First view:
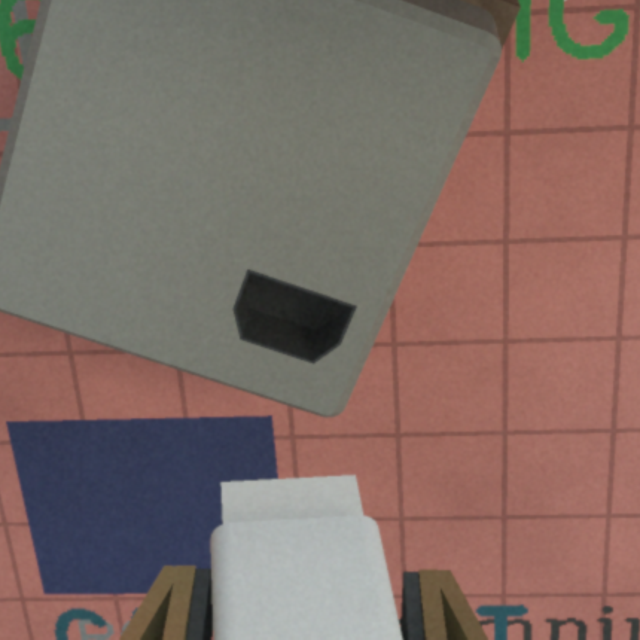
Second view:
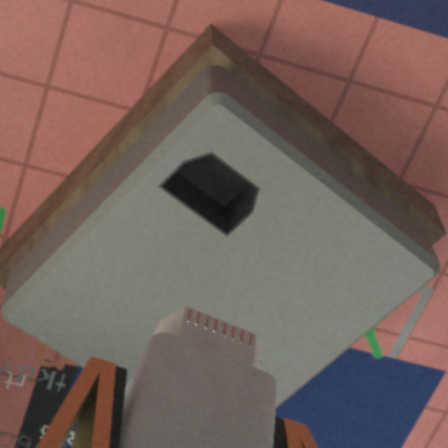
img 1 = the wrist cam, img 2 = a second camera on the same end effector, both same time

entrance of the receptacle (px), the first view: [289, 320]
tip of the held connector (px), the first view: [288, 512]
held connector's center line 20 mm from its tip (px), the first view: [300, 614]
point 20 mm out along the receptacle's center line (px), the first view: [280, 381]
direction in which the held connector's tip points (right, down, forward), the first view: [-0.09, -0.47, 0.88]
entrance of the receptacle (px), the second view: [214, 191]
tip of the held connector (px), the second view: [207, 345]
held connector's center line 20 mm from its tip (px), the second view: [193, 426]
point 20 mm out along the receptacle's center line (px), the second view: [218, 244]
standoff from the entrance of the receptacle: 52.4 mm
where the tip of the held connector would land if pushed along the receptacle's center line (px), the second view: [198, 184]
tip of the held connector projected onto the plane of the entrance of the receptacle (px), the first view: [311, 323]
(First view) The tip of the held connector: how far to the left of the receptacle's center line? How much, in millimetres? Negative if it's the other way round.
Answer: -3.8
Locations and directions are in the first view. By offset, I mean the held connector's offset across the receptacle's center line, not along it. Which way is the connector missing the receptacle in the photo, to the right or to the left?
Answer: It's missing it to the right.
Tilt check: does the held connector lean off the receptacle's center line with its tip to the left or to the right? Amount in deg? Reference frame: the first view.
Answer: left, 8 degrees
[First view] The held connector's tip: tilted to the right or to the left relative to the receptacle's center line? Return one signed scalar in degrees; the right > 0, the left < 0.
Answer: -8
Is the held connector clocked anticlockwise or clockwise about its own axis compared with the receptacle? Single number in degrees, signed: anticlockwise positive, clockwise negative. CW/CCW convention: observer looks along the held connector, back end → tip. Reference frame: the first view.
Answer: 19
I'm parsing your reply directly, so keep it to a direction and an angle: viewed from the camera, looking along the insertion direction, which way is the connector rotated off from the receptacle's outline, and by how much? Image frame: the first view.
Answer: counterclockwise 19°
